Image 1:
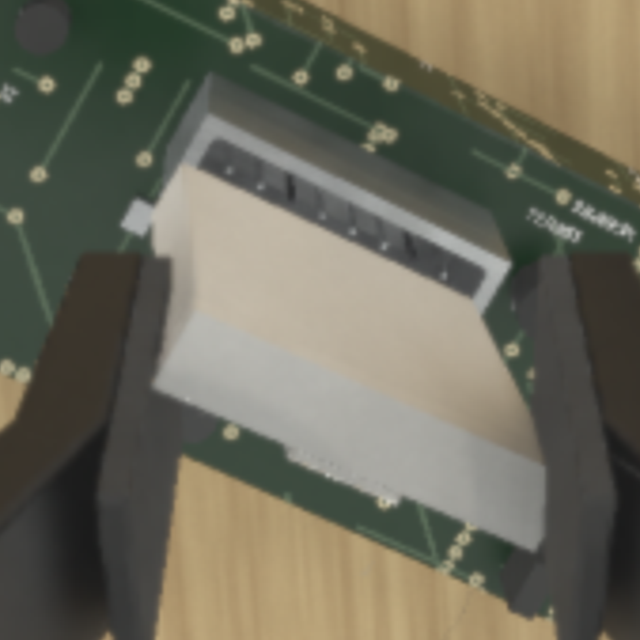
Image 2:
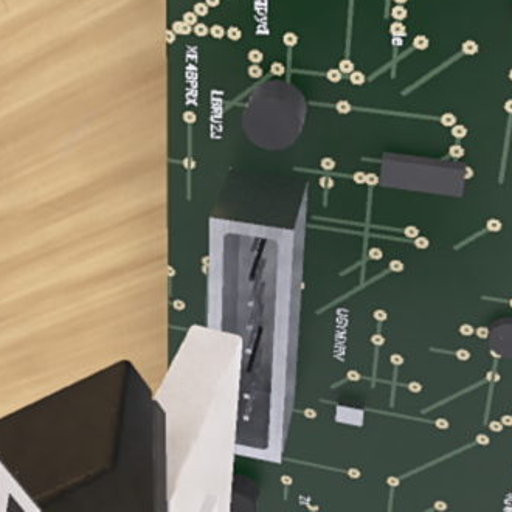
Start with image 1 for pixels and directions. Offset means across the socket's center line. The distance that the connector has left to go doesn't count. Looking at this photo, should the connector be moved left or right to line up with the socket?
It should be moved right.
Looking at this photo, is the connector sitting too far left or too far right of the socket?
It's sitting too far left.
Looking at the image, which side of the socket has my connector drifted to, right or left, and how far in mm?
Left, 3.0 mm
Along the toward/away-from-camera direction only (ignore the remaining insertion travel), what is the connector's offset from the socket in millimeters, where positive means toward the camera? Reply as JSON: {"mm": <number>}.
{"mm": 4.8}
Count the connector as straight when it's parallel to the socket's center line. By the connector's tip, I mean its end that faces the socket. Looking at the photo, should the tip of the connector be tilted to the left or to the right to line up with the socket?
To the right.
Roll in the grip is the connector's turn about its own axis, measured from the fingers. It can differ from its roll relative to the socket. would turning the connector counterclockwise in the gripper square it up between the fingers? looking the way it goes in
yes
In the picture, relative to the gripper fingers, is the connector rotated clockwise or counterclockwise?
It's rotated clockwise.
